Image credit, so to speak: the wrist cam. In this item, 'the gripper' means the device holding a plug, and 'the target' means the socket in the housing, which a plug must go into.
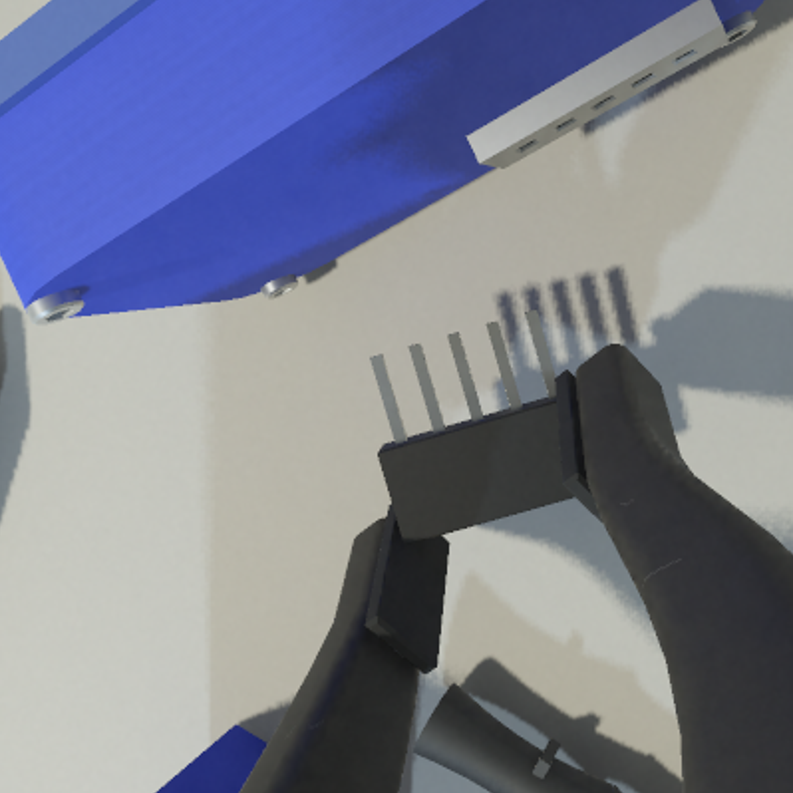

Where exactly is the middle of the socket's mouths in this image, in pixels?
(603, 103)
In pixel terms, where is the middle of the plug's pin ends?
(453, 333)
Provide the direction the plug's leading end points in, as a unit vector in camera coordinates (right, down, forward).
[-0.28, -0.96, -0.08]
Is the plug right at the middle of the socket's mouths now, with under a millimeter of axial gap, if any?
no
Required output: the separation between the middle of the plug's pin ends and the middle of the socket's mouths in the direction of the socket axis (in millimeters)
15.9 mm
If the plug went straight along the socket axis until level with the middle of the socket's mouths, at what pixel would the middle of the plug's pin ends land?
(399, 220)
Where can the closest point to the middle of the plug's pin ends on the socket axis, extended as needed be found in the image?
(662, 227)
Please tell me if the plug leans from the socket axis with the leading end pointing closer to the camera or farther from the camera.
closer
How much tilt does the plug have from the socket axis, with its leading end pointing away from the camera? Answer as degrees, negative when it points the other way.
-5
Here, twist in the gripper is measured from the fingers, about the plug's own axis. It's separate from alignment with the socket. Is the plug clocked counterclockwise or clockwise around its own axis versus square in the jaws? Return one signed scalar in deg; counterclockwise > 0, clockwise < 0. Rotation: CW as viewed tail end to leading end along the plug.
-18
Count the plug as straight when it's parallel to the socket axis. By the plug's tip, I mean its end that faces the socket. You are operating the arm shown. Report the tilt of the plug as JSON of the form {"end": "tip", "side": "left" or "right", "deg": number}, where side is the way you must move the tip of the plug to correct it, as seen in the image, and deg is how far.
{"end": "tip", "side": "left", "deg": 10}
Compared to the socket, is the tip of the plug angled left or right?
Right.
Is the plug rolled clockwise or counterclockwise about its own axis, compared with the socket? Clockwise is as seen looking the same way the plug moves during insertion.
clockwise
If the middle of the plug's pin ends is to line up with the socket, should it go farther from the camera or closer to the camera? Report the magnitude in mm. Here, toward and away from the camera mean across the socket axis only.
closer, 7.8 mm
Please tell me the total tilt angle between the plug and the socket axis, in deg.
11 degrees
